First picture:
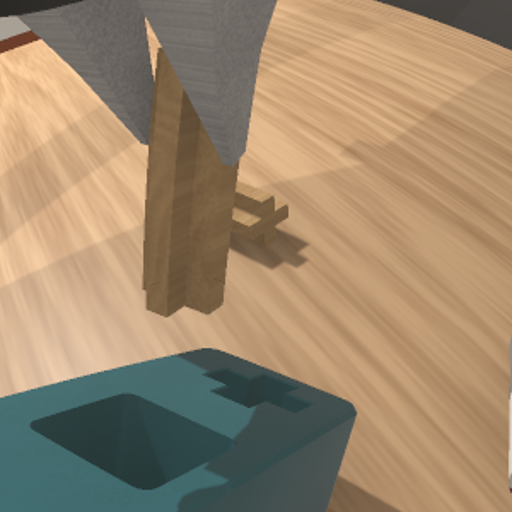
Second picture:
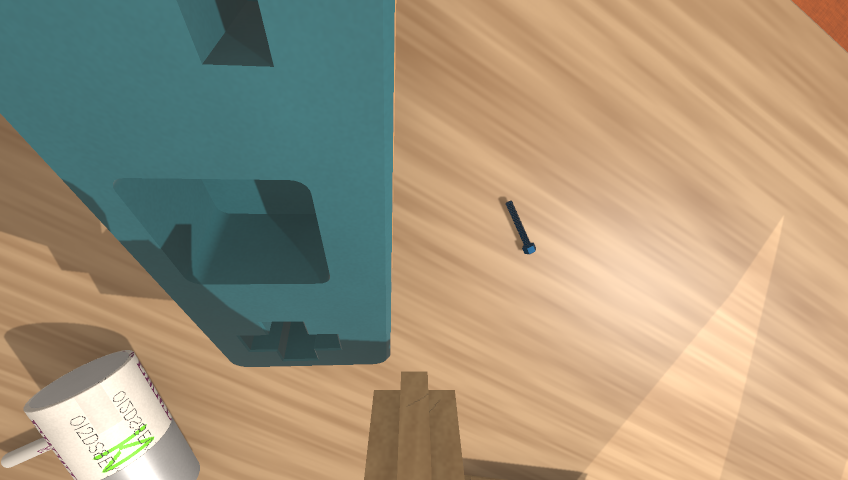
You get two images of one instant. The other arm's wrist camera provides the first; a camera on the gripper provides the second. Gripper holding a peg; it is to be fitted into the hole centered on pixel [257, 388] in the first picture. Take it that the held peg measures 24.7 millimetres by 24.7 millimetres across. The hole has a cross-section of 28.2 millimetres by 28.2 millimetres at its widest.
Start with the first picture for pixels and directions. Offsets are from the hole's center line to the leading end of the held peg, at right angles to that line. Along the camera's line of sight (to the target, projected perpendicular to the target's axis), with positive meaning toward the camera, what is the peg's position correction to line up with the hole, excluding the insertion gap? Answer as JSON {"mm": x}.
{"mm": 28.2}
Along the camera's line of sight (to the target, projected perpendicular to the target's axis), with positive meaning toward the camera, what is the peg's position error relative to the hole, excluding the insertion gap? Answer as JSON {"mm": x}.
{"mm": -28.2}
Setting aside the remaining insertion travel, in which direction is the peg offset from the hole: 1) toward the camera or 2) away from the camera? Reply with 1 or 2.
2
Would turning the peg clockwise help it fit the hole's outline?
Yes.
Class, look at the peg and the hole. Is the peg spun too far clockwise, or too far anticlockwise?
anticlockwise
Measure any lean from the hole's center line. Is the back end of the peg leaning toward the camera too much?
Yes
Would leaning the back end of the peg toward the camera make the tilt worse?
Yes
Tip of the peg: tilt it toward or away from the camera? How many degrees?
Toward, 19°
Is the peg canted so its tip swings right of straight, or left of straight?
Right
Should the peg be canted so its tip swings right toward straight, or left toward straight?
Left
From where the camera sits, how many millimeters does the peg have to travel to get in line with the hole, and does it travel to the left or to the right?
26.9 mm, to the right
